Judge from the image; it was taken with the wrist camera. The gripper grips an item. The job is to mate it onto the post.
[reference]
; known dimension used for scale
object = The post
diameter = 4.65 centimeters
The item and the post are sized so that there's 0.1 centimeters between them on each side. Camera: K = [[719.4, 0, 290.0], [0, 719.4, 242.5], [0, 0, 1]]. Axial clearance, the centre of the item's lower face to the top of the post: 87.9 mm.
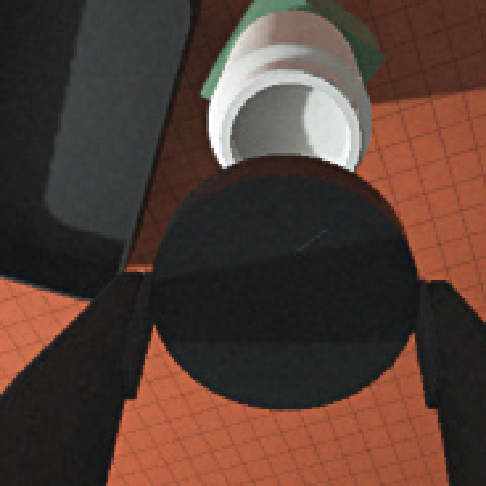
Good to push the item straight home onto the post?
Yes. It's lined up and straight, so push it straight on.
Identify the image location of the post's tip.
[290, 142]
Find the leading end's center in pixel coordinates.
[285, 273]
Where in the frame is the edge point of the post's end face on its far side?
[288, 207]
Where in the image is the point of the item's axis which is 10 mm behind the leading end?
[284, 297]
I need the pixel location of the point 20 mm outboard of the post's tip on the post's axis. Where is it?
[289, 163]
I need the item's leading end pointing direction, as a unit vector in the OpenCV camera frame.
[0.01, -0.43, 0.90]
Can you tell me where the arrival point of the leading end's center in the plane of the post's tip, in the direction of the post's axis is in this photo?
[289, 142]
